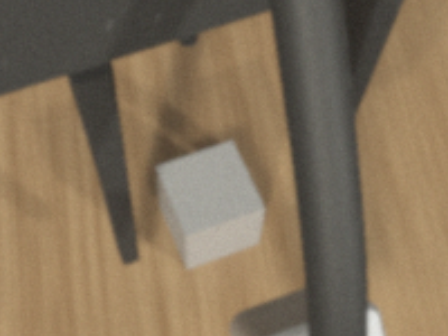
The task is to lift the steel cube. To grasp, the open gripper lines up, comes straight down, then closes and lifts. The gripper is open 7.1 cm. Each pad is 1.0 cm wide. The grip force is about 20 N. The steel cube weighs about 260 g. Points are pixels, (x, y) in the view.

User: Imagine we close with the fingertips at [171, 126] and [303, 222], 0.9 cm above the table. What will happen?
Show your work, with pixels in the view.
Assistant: Way in: clear.
The fingers overlap it by 2.3 cm from their tips.
They meet a corner or a slope.
That's too steep for friction to hold.
Answer: It slips out as the fingers close.
